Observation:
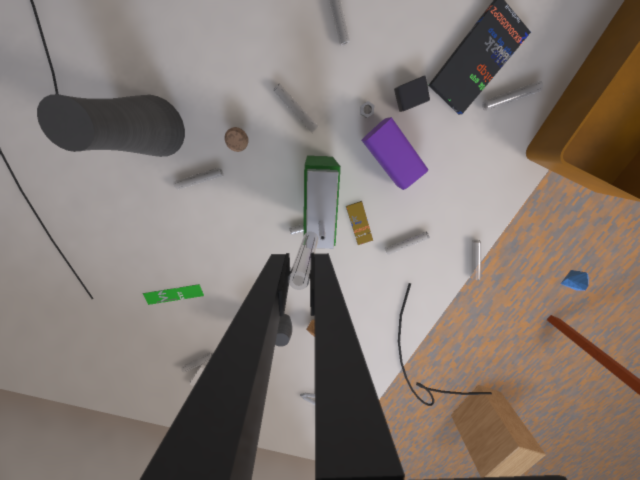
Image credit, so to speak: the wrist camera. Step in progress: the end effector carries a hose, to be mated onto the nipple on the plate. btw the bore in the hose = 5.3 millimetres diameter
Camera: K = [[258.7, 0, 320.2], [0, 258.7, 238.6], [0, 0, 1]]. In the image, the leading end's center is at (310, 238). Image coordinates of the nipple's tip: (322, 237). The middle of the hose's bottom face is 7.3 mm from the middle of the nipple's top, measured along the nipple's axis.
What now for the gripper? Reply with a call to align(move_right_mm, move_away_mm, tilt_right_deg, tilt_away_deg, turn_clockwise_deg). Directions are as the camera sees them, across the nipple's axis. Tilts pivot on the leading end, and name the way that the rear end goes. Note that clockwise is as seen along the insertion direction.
align(7.6, 2.7, 6, 1, 0)
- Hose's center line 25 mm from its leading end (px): (306, 254)
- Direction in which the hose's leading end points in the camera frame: [0.07, -0.36, 0.93]
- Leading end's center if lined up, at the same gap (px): (322, 242)
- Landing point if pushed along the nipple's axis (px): (311, 234)
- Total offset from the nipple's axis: 8 mm
